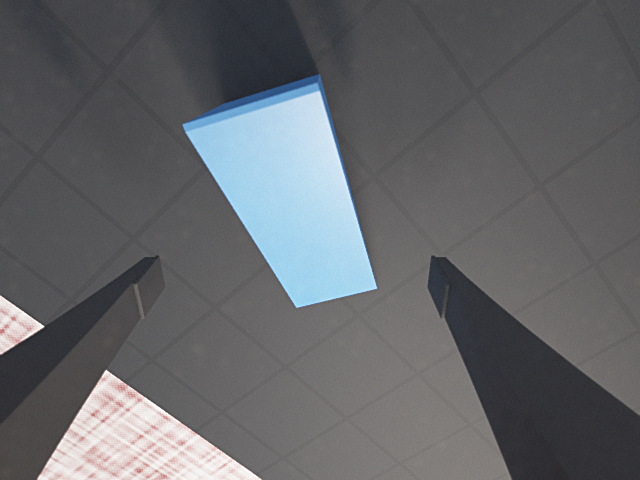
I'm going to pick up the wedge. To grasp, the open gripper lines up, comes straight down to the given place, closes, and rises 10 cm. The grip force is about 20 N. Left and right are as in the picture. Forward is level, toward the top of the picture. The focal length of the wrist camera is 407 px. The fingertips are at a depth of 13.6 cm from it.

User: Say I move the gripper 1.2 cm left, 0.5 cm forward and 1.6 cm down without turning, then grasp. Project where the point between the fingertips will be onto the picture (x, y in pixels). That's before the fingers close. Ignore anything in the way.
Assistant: (264, 238)

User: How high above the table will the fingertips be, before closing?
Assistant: 2.0 cm

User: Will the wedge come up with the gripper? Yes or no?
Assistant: Yes

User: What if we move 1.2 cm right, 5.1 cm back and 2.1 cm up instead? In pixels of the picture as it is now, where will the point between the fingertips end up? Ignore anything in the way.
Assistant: (328, 432)

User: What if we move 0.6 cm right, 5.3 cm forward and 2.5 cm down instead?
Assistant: (315, 97)

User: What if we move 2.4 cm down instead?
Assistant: (299, 241)

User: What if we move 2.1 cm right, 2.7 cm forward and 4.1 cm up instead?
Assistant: (379, 254)

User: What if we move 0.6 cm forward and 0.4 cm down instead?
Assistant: (295, 250)

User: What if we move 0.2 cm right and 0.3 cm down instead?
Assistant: (301, 267)
